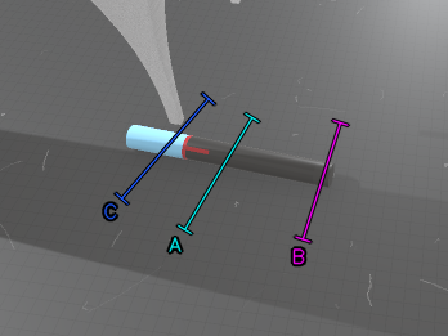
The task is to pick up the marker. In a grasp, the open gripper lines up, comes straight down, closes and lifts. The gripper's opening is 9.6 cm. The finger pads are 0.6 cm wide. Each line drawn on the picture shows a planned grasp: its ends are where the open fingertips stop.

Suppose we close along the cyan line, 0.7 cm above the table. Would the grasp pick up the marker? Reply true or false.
true
